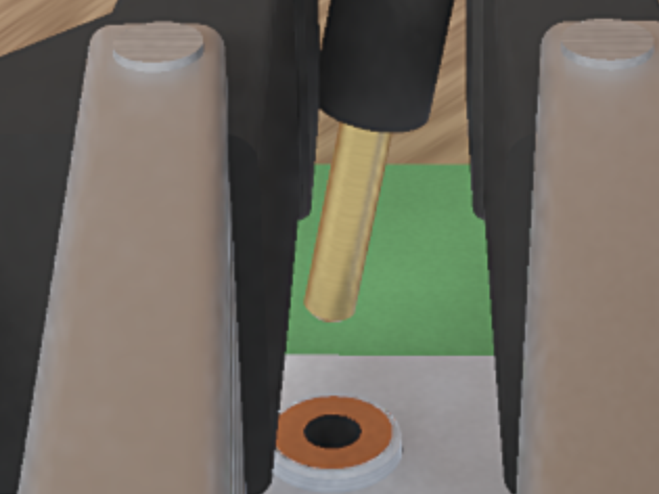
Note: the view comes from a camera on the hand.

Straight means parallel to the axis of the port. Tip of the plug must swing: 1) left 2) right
2
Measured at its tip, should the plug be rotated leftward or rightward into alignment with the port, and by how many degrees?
Rightward, 11.5°
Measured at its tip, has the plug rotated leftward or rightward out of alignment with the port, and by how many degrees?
Leftward, 11.5°
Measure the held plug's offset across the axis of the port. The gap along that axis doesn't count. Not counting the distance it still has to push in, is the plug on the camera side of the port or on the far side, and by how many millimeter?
On the camera side, 1.0 mm.
